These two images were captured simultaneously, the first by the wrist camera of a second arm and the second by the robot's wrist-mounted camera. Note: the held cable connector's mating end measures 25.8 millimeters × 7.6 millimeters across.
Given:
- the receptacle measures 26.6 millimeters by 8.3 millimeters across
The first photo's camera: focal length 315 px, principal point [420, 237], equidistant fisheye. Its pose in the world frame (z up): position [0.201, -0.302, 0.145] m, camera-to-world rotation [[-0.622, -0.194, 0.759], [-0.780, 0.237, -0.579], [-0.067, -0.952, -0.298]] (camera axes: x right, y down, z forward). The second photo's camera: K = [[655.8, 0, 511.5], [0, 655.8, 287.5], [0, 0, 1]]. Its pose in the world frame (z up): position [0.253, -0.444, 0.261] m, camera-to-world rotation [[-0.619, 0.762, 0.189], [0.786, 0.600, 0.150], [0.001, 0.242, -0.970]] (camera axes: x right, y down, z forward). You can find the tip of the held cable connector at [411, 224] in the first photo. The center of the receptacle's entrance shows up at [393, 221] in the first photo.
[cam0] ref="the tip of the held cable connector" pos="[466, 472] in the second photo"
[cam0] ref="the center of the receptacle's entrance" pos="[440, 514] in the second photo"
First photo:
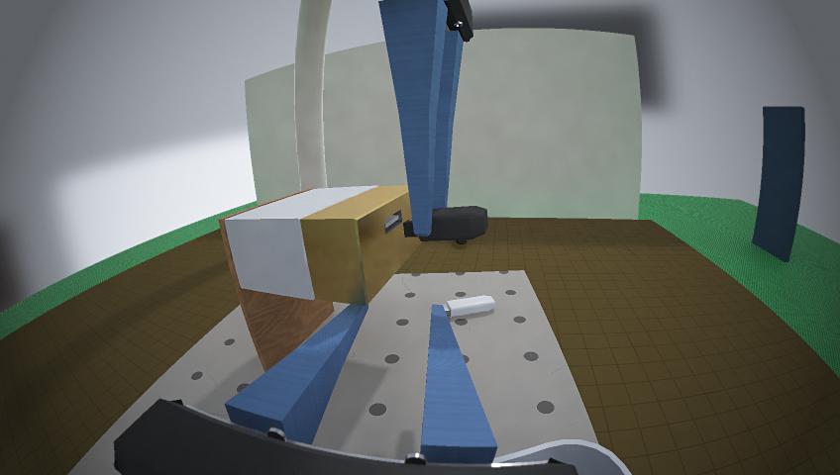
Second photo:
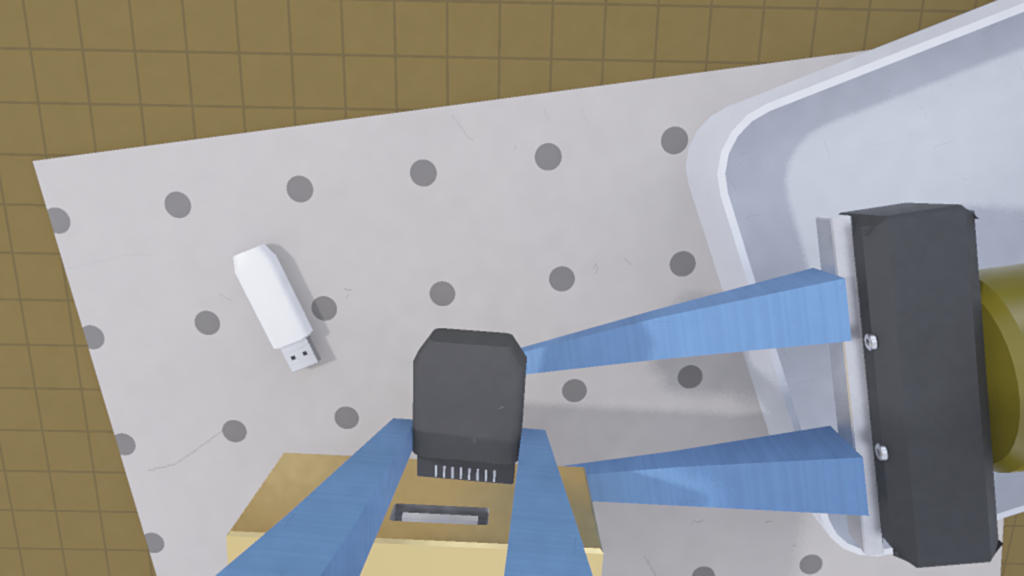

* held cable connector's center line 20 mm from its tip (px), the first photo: [448, 222]
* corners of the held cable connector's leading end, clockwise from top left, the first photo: [402, 222], [418, 213], [419, 226], [404, 237]
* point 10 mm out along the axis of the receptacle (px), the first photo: [410, 221]
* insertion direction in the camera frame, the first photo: [-0.96, -0.02, 0.29]
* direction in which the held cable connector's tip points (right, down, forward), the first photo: [-0.95, 0.04, 0.31]
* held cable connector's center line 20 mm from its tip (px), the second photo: [469, 406]
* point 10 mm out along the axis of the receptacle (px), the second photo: [441, 481]
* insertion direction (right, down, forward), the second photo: [-0.05, 0.97, 0.24]
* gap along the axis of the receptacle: 12.9 mm
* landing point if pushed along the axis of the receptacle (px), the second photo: [464, 515]
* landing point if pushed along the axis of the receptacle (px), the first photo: [389, 224]
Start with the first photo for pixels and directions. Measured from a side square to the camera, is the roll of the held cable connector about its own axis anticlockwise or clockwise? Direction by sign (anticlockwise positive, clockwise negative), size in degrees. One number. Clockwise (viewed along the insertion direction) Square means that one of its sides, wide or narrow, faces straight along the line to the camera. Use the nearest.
11
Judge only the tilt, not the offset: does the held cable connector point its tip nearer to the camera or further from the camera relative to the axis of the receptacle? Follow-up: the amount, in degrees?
1° further
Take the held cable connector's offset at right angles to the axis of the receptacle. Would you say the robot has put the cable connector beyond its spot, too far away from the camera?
No
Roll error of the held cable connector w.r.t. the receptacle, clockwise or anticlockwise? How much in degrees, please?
4° clockwise
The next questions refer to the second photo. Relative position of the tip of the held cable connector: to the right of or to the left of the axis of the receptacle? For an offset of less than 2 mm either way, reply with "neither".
right
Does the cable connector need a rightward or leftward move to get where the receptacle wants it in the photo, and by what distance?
Leftward, 6.7 mm
